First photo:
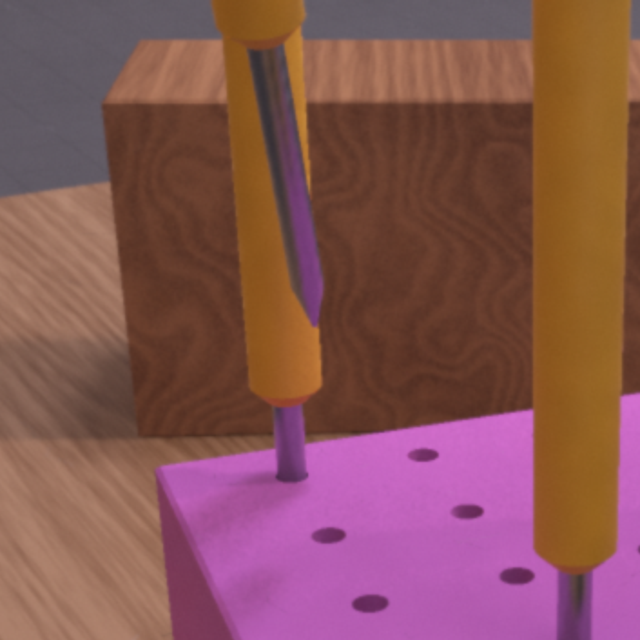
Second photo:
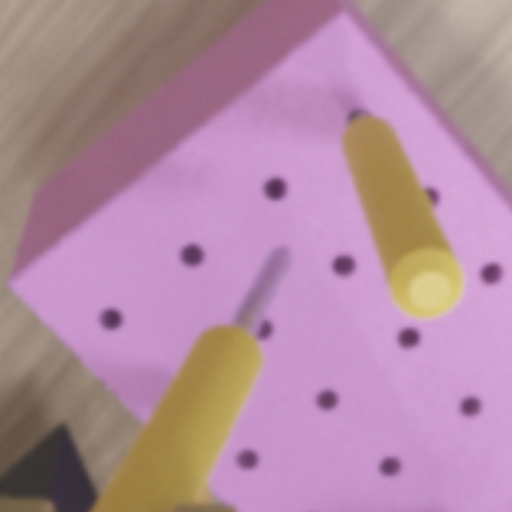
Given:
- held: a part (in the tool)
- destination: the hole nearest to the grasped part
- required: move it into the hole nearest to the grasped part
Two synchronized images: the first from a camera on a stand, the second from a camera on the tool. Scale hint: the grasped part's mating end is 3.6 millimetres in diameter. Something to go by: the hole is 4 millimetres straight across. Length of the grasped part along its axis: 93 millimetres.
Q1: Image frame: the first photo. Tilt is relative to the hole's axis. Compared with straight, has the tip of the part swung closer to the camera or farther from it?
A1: farther
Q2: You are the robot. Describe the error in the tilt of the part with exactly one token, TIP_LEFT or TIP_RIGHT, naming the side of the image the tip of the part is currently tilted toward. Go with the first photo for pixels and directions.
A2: TIP_RIGHT
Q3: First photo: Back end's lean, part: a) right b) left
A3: b
